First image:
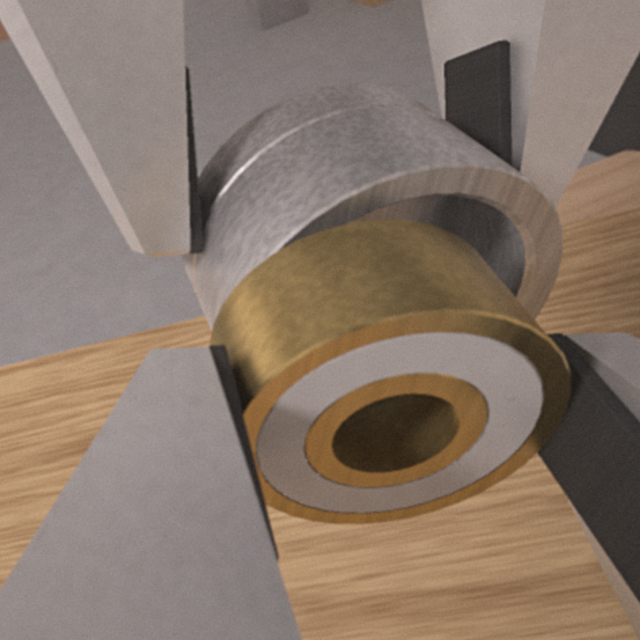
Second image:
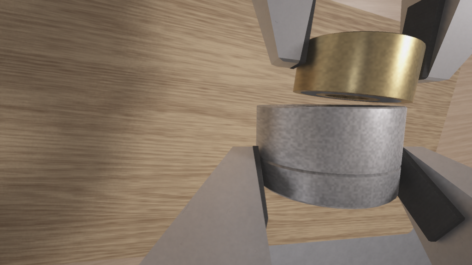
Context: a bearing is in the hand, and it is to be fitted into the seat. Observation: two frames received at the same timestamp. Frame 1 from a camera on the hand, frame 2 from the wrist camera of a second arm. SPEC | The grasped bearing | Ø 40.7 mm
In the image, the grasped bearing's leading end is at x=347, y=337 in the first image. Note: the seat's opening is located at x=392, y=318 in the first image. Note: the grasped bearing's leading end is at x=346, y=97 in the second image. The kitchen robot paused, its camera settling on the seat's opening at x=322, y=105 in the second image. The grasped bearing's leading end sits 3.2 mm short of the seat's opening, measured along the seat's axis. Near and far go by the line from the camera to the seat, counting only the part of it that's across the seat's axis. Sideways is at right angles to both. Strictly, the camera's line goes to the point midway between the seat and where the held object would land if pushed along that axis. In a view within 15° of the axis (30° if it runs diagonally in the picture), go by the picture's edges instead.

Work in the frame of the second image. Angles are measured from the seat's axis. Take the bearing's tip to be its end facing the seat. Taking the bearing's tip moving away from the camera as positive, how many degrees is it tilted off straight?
-3°
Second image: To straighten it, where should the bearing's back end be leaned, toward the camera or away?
It should be leaned toward the camera.
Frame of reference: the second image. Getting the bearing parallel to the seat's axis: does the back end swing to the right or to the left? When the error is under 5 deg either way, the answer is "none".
left
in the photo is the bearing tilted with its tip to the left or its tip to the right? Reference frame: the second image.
left
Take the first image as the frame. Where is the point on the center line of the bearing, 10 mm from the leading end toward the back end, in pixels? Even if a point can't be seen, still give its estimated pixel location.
x=371, y=387
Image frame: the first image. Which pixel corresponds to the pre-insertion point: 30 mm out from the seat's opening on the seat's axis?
x=522, y=484
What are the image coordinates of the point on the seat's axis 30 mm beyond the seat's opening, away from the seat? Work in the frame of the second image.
x=327, y=25
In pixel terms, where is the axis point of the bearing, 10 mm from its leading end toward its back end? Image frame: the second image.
x=351, y=71
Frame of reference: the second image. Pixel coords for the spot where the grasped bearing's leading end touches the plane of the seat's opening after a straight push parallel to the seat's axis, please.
x=345, y=105
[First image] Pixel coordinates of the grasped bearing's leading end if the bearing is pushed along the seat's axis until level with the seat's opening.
x=338, y=323
